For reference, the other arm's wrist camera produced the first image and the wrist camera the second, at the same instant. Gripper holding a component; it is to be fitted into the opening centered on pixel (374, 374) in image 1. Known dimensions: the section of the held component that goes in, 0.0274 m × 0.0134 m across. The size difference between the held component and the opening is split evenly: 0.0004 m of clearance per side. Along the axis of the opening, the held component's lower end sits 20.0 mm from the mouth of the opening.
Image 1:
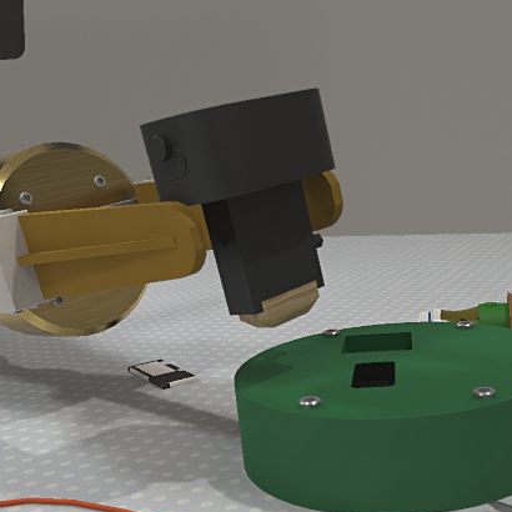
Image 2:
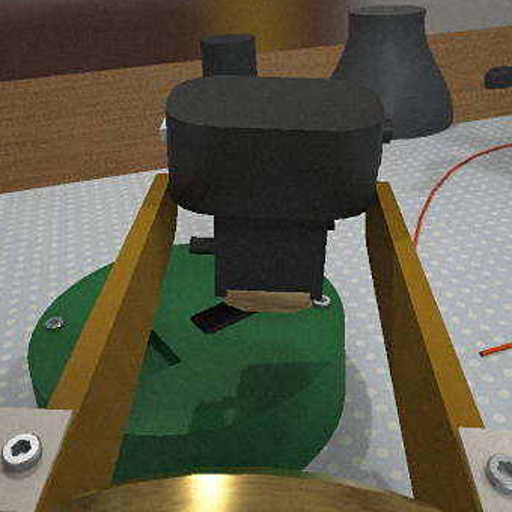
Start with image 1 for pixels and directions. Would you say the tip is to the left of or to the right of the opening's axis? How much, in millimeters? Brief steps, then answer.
Tip at (283, 319), opening at (374, 374)
Gap along the axis ≈ 20.0 mm
Pushed straight in, it lands at (289, 376)
Its miss has a component of 84.8 px to the left
Scale that way ≈ 2.95 px/mm
Offset = 84.8 / 2.95 = 28.7 mm
Final answer: left, 28.7 mm
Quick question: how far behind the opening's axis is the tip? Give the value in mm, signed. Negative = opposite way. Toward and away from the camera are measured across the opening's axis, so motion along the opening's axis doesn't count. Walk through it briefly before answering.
Image 1: tip at (283, 319), opening at (374, 374)
Image 2: tip at (268, 302), opening at (230, 311)
Let g be the gap along the axis, d the offset away from image 1's camera, and s the offset to the right in image 1
s ≈ -28.7 mm
In image 1 it looks 20.3 mm out along the axis: 0.96 g + 0.29 d + 0.02 s = 20.3
In image 2 it looks 12.4 mm across the axis (right is positive): -0.81 d - 0.59 s = 12.4
Solving: g = 20.1 mm, d = 5.6 mm
Final answer: 5.6
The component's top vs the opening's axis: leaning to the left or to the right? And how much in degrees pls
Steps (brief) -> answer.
Tip at (283, 319)
50 mm back along its center line: (246, 169)
If it were straight, that would be at (267, 166)
The difference has a component of 21.0 px to the left
At about 3.15 px/mm, that's 21.0 / 3.15 = 6.7 mm
Its top leans asin(6.7 / 50) = 8° that way, so its tip points to the right
Final answer: left, 8°
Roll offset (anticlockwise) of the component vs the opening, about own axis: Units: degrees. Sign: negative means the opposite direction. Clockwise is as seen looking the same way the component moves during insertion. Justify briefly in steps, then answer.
Across its tip, its midline runs from (264, 328) to (301, 311)
Matched to the opening, that would run from (279, 326) to (286, 313)
So it's rolled about 38° clockwise
Final answer: -38
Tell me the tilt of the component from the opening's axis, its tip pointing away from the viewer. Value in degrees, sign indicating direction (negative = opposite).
-1
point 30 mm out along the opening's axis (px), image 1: (367, 286)
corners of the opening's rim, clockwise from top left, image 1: (355, 363), (395, 361), (394, 386), (350, 388)
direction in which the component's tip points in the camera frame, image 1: [0.21, 0.94, 0.28]
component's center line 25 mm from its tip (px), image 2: (270, 237)
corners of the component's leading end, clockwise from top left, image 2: (241, 292), (295, 295), (295, 312), (239, 310)
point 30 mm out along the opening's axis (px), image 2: (224, 240)
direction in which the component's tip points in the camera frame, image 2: [-0.02, 0.90, 0.44]
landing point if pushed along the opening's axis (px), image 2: (271, 354)
